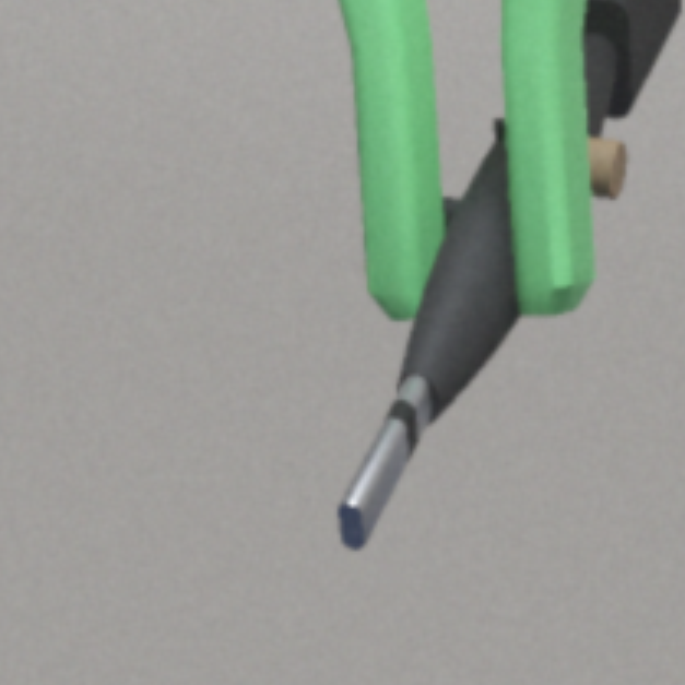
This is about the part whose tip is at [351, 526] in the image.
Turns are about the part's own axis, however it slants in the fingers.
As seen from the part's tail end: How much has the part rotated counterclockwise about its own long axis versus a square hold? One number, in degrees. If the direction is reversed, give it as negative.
10

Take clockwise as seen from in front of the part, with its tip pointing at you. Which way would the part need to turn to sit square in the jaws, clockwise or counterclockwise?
counterclockwise
